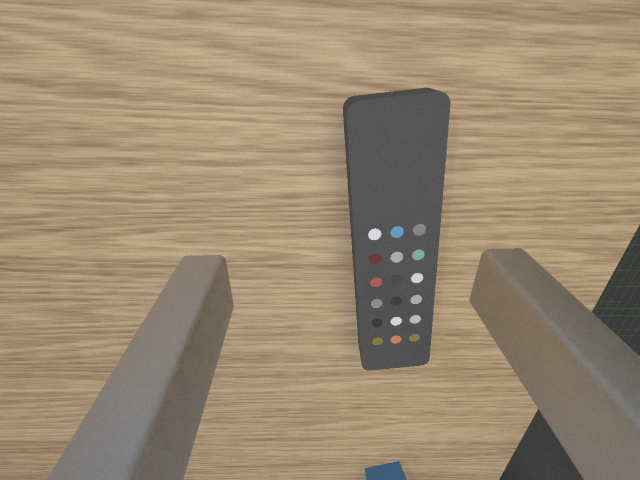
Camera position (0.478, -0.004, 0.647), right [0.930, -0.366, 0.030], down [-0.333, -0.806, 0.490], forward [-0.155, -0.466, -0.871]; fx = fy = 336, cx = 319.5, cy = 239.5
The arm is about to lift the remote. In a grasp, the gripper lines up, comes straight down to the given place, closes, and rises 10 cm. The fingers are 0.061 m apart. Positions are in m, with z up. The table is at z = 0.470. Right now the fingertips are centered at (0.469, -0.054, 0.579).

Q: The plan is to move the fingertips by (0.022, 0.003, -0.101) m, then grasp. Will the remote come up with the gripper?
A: No

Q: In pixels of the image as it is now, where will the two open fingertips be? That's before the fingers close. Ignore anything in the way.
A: (308, 141) and (431, 139)

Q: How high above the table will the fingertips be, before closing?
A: 0.008 m

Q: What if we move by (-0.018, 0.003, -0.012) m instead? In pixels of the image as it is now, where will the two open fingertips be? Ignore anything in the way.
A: (176, 270) and (390, 265)
